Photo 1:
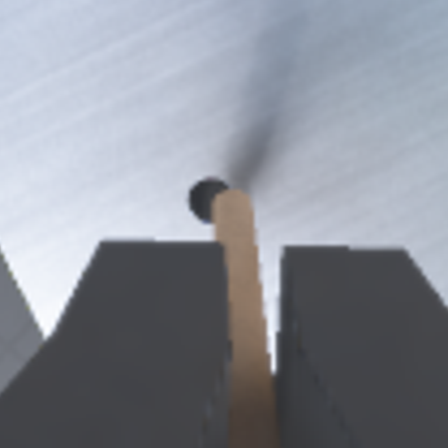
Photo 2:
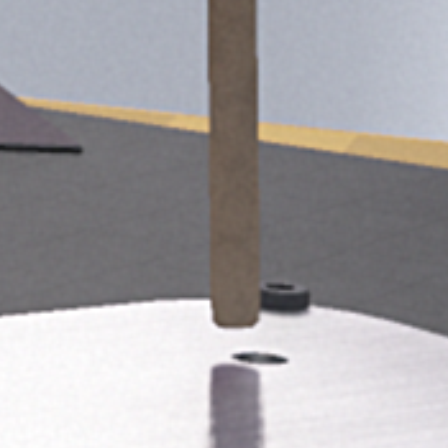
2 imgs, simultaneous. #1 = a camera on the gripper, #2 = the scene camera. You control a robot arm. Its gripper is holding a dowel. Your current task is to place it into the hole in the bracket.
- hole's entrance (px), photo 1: (210, 200)
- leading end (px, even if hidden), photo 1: (232, 206)
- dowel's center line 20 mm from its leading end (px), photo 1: (237, 279)
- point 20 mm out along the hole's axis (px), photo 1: (201, 237)
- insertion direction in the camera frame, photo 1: [0.02, -0.12, 0.99]
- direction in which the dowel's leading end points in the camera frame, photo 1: [-0.03, -0.27, 0.96]
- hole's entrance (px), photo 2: (260, 358)
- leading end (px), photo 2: (235, 327)
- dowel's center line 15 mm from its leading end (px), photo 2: (233, 145)
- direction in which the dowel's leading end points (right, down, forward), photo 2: [0.01, 1.00, 0.10]
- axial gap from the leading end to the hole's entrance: 2.5 mm
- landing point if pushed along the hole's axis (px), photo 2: (233, 357)
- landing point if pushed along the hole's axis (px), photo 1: (233, 202)
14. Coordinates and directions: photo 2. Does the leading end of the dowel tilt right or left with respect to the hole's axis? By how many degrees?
5 degrees right
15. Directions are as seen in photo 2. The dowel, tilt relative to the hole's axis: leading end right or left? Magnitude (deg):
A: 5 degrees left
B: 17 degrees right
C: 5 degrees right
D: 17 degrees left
C
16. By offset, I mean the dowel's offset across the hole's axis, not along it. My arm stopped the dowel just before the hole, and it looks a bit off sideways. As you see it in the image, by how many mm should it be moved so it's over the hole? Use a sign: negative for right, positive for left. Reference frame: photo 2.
-2.2 mm
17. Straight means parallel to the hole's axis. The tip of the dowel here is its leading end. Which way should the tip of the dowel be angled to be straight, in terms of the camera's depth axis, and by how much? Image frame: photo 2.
Away from the camera, 8°
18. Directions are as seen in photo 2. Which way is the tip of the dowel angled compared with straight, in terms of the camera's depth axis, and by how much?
Toward the camera, 8°
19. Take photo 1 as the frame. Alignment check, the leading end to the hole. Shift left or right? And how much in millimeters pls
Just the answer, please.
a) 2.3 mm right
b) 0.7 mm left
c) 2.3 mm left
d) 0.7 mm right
c
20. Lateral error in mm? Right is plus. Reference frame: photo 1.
2.3 mm
